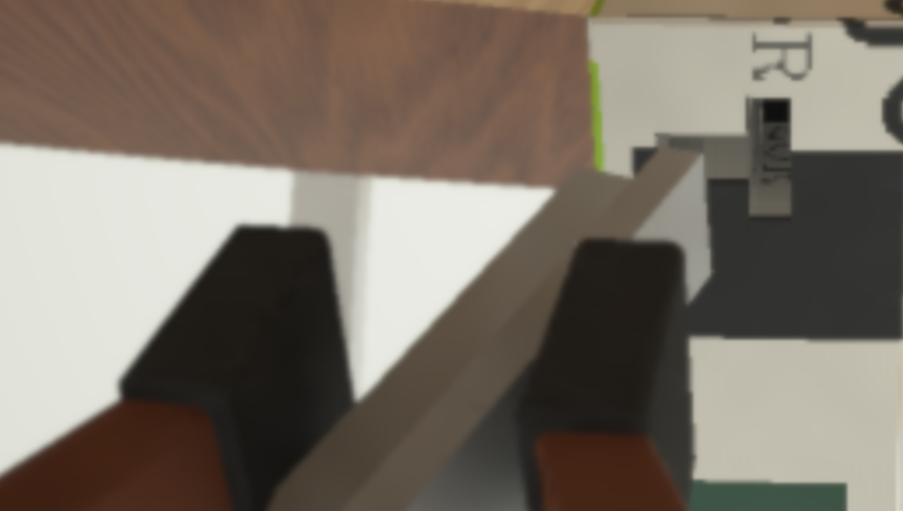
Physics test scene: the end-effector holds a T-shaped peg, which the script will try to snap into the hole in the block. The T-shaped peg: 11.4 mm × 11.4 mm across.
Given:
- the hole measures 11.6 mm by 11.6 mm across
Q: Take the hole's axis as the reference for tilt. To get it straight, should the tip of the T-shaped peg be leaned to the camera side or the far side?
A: Lean it 12° to the far side.
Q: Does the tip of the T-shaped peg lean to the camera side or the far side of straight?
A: It leans to the camera side, by 12°.
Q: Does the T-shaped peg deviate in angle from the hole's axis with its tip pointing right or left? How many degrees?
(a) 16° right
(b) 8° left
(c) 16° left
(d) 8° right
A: a
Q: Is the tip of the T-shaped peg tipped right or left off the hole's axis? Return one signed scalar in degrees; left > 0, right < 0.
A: -16
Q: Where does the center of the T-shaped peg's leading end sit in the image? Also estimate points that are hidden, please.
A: (642, 201)
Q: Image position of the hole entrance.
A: (723, 159)
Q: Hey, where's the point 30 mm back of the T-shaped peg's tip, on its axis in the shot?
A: (447, 432)
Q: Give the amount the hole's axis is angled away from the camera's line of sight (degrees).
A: 25°
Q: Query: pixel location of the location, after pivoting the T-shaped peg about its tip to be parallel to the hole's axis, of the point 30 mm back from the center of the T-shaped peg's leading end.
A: (581, 410)
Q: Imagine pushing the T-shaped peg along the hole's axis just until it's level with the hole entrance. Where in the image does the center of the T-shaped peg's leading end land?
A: (657, 153)
